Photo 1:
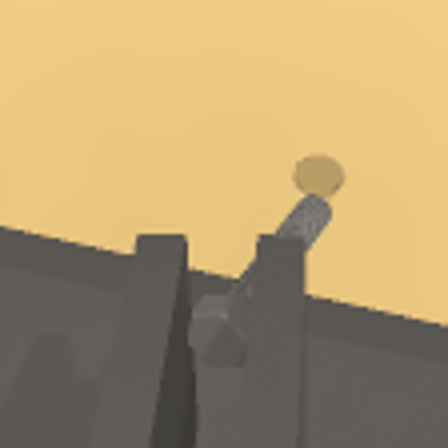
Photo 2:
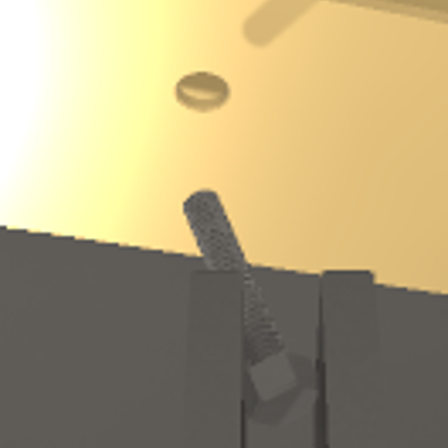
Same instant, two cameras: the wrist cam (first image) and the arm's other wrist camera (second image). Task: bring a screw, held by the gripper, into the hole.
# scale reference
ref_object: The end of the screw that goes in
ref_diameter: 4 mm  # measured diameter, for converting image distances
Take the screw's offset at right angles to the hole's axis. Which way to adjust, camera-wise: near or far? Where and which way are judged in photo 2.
Near.
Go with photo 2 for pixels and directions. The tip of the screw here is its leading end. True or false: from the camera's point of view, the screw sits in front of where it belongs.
False
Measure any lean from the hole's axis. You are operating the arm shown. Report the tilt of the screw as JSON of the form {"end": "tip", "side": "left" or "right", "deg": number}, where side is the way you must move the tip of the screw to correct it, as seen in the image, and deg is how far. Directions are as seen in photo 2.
{"end": "tip", "side": "right", "deg": 20}
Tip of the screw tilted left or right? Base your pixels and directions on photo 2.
Left
